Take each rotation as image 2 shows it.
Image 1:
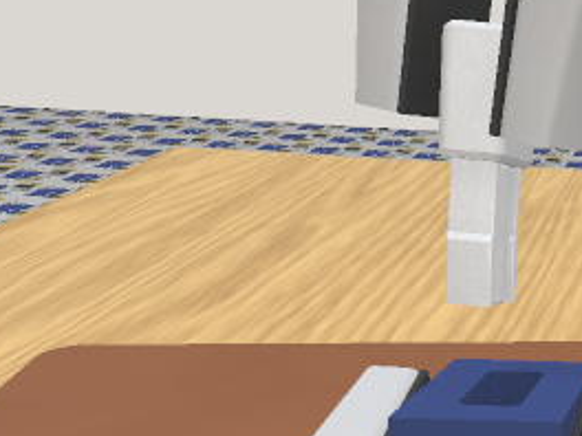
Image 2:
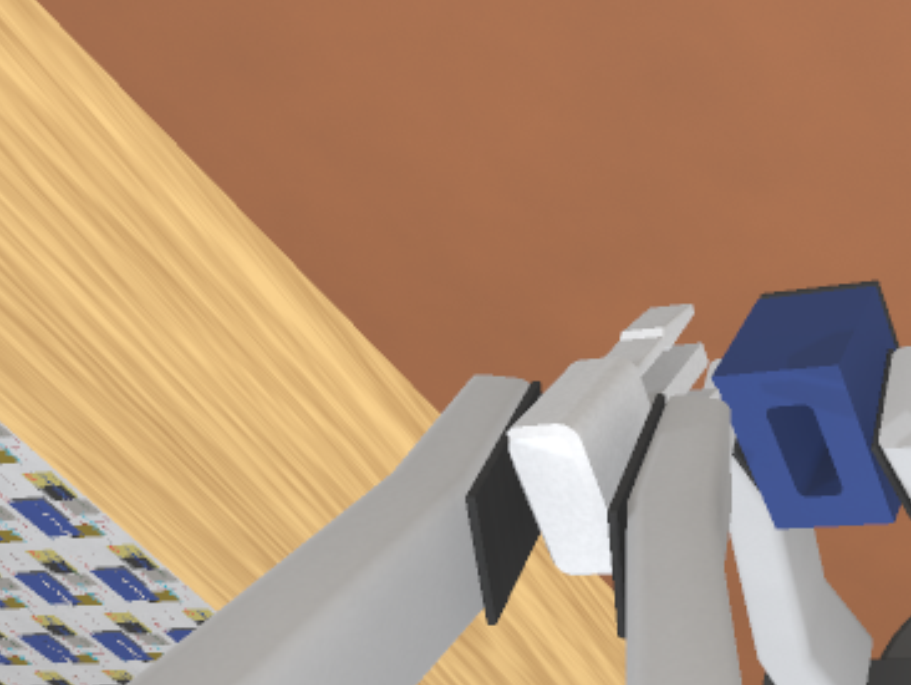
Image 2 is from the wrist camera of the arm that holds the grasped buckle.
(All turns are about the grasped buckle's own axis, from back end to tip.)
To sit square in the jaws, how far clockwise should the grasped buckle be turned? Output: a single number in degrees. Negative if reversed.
17
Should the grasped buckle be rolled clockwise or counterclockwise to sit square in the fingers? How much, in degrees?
Clockwise, 17°
